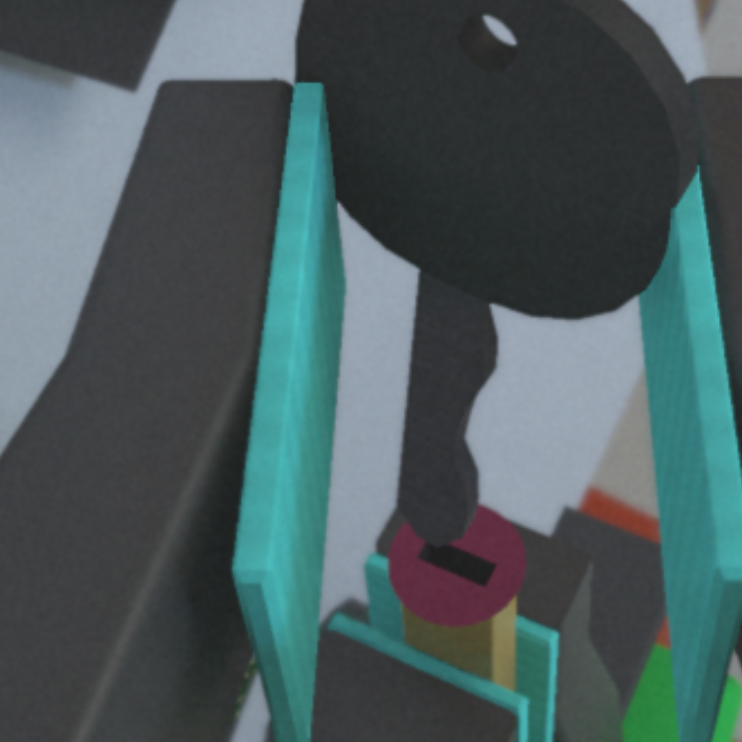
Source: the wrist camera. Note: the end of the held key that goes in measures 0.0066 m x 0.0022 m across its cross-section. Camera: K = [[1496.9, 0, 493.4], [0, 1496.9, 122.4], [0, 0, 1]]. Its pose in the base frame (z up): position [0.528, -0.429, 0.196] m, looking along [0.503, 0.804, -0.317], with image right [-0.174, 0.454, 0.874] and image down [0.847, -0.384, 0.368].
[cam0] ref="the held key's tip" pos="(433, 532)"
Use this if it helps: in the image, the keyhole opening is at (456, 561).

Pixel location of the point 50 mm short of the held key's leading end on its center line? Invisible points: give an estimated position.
(493, 75)
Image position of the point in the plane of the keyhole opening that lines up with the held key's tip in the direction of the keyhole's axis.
(437, 598)
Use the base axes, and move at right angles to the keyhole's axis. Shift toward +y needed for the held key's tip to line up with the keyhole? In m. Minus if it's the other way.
+0.0038
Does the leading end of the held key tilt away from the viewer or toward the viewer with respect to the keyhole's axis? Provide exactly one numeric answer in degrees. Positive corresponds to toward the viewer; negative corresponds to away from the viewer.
+3
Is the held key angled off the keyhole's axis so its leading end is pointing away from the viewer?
No
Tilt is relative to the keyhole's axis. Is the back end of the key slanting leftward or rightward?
It slants rightward.
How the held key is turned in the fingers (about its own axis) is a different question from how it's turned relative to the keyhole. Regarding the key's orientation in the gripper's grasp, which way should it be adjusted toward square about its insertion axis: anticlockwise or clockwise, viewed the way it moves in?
Anticlockwise
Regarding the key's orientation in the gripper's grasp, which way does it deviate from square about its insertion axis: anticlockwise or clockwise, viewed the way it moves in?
Clockwise
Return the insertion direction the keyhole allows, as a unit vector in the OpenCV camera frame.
[0.00, 0.71, 0.71]
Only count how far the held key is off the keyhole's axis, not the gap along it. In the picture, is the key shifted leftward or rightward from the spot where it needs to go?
It's shifted leftward.
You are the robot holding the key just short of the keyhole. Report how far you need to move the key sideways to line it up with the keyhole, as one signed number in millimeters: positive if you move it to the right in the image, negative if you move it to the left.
+1.9 mm
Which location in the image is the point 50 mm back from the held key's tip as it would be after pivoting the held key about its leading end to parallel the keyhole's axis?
(407, 107)
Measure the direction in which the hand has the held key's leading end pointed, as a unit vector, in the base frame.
[0.98, 0.20, -0.02]
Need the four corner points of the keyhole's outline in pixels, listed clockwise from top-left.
(429, 535), (497, 564), (485, 588), (416, 558)
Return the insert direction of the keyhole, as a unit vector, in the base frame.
[0.95, 0.30, 0.04]
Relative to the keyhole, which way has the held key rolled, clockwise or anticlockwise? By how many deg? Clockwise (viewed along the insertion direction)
Clockwise, 3 degrees
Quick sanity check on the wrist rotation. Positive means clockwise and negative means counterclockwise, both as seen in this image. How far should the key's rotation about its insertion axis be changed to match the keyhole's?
-3°
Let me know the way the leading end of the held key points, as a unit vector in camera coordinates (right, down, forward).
[-0.10, 0.75, 0.66]
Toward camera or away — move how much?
3.5 mm away from the camera.
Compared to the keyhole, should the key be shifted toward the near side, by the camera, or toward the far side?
Toward the far side, 3.5 mm.
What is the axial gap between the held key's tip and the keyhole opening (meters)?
0.0115 m
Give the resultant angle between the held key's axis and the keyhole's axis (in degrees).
7 degrees
